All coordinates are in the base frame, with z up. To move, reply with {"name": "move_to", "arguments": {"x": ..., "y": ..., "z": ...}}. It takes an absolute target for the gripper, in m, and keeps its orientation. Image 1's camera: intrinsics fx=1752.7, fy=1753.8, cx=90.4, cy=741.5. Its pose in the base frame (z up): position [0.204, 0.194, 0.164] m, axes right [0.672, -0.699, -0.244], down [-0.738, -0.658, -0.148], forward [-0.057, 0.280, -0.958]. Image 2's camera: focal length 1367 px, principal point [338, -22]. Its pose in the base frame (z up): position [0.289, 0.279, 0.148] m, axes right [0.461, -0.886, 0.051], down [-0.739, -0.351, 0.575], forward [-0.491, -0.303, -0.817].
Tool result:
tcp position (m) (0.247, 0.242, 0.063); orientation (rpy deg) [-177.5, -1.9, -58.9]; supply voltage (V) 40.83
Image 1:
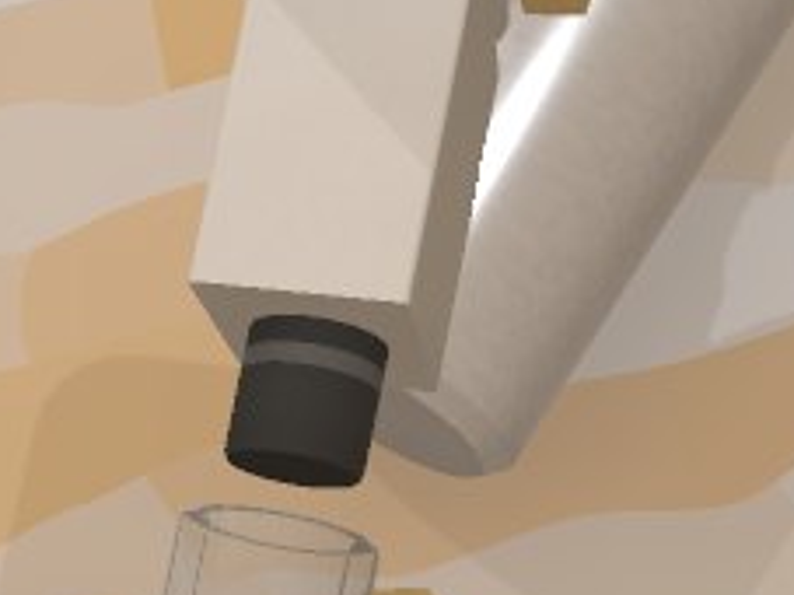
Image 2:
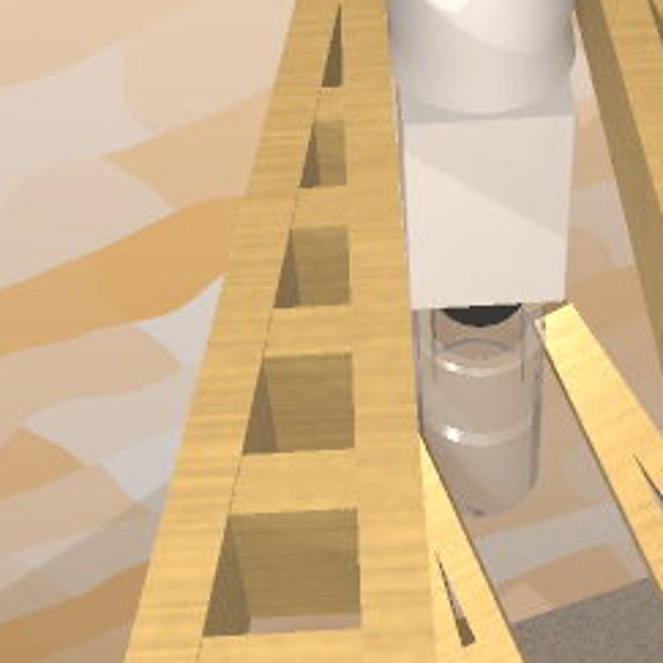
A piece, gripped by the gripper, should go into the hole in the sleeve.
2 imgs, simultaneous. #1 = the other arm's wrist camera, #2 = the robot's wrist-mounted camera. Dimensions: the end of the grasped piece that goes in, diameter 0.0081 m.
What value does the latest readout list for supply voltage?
40.83 V
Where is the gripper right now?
(0.247, 0.242, 0.063)
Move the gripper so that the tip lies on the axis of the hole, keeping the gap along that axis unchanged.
{"name": "move_to", "arguments": {"x": 0.247, "y": 0.242, "z": 0.063}}
